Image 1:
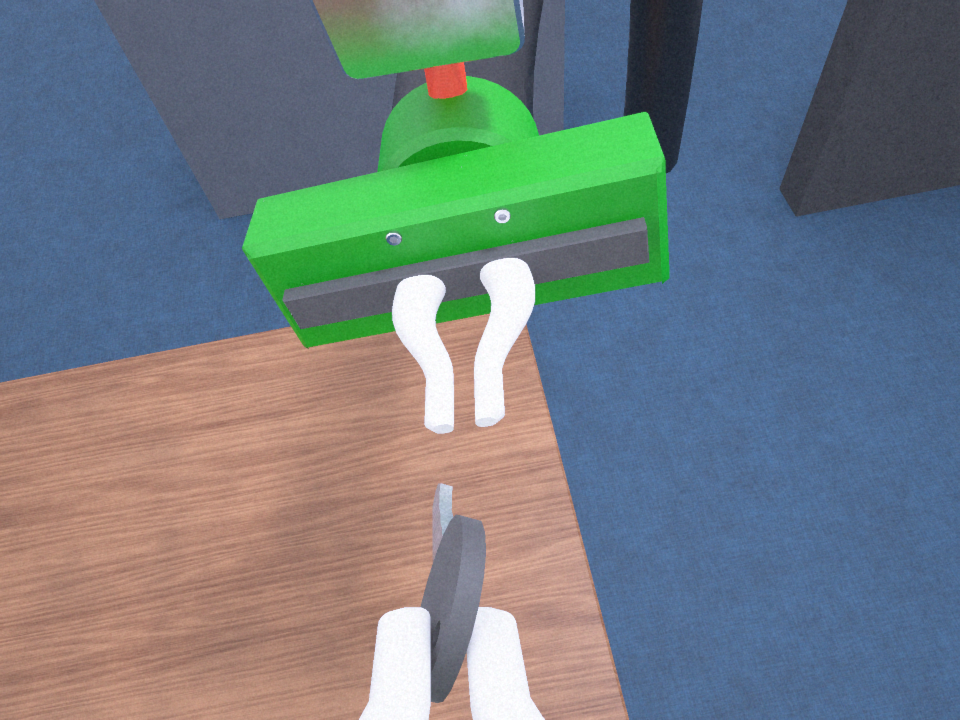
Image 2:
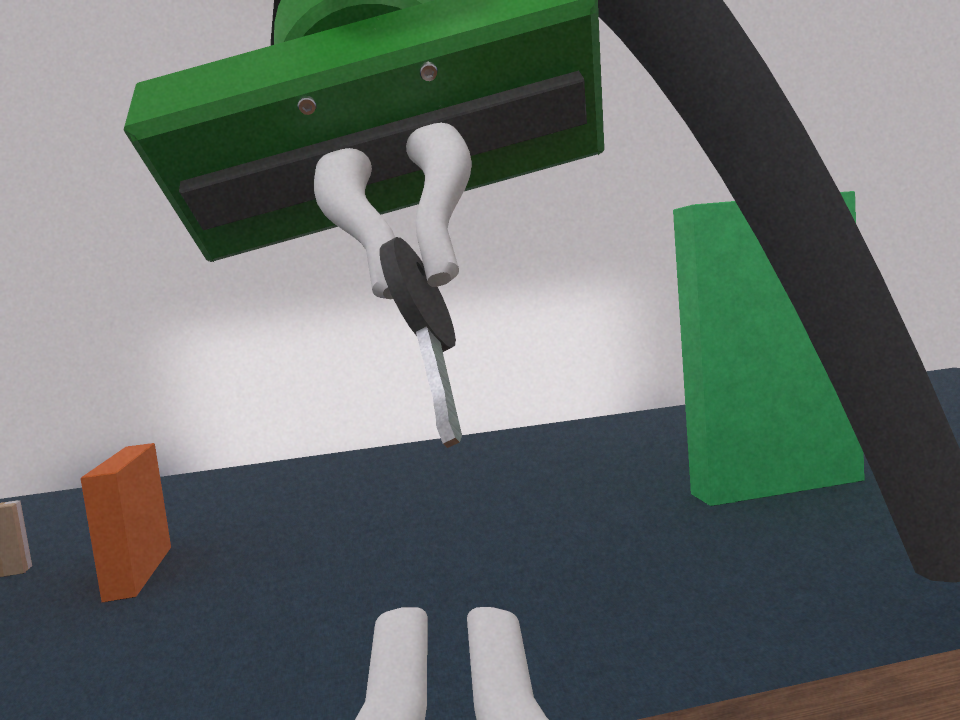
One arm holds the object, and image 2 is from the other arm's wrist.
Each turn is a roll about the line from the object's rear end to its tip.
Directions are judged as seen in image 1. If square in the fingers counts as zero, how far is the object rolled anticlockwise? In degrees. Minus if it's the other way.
-16

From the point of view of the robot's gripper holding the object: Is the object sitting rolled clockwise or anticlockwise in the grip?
clockwise

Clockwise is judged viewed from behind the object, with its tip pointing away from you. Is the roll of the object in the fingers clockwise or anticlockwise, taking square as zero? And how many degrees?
16° clockwise
